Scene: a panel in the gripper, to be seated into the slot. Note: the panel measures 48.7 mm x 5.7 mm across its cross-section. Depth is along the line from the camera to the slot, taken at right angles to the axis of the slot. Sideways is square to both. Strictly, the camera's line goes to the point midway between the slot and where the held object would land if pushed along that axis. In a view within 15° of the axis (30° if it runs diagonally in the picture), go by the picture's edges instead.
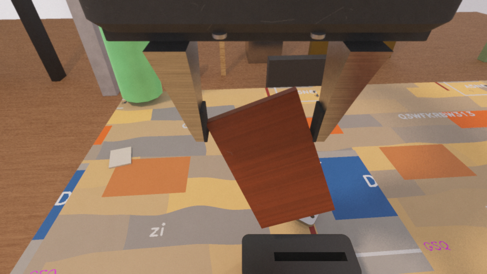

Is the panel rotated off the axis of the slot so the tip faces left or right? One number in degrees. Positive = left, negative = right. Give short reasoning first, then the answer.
Tip at (296, 216)
50 mm back along its center line: (271, 157)
If it were straight, that would be at (309, 160)
The difference has a component of 37.5 px left
At about 1.85 px/mm, that's 37.5 / 1.85 = 20.3 mm
Its upper end leans asin(20.3 / 50) = 24° that way, so its tip points right
Final answer: -24

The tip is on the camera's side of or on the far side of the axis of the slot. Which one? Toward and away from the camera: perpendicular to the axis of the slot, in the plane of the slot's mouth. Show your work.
Tip at (296, 216), slot at (310, 256)
Gap along the axis ≈ 27.8 mm
Pushed straight in, it lands at (291, 239)
Its miss has a component of 9.1 px away from the camera
Scale that way ≈ 1.3 px/mm
Offset = 9.1 / 1.3 = 7.0 mm
Final answer: Far side

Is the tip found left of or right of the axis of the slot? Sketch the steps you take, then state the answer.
Tip at (296, 216), slot at (310, 256)
Gap along the axis ≈ 27.8 mm
Pushed straight in, it lands at (291, 239)
Its miss has a component of 22.6 px left
Scale that way ≈ 1.51 px/mm
Offset = 22.6 / 1.51 = 15.0 mm
Final answer: Left

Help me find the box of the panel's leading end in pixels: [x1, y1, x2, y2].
[261, 203, 335, 228]

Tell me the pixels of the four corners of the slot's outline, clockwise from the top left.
(273, 252), (344, 252), (347, 261), (274, 261)

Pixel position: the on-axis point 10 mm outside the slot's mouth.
(312, 249)

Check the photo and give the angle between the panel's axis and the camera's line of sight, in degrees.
43°

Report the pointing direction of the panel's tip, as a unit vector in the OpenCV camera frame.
[0.38, 0.81, 0.44]
